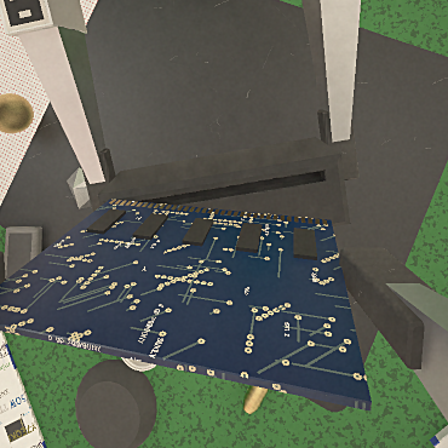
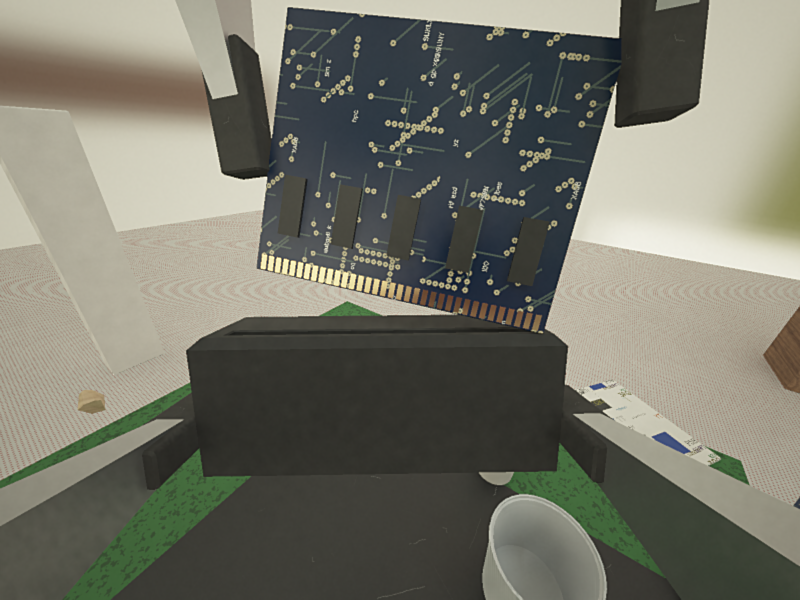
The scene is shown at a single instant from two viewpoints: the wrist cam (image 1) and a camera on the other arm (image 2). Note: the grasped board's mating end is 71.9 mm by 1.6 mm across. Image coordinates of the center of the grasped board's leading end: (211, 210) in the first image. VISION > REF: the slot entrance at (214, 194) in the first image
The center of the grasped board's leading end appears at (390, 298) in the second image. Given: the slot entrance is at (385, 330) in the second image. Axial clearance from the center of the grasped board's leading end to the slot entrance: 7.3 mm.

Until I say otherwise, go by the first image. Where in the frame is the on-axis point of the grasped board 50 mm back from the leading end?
(156, 315)

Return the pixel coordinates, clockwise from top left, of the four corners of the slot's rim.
(109, 206), (324, 170), (325, 181), (111, 216)

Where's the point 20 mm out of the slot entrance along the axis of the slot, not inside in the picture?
(214, 217)

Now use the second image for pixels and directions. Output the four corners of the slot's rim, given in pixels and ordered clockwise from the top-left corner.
(225, 335), (234, 330), (535, 327), (542, 331)

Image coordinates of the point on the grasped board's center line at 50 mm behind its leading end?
(434, 76)

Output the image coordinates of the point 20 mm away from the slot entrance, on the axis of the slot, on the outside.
(383, 246)

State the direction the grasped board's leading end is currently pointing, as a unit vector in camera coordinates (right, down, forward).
[-0.20, 0.97, 0.16]

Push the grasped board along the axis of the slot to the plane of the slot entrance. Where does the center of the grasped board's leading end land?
(391, 327)

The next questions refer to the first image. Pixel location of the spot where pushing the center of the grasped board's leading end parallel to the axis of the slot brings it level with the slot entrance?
(212, 202)

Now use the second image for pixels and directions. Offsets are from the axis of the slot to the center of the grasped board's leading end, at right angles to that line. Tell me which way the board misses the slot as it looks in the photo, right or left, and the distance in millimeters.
Right, 1.5 millimeters

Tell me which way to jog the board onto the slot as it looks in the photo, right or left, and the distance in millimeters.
Left, 1.5 millimeters

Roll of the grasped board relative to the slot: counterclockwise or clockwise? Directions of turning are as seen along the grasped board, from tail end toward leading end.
clockwise

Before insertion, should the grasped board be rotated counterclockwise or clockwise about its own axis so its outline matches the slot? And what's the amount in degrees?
counterclockwise, 10 deg

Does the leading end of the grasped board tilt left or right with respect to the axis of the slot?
left

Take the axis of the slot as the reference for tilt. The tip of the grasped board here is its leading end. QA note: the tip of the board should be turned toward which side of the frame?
Right
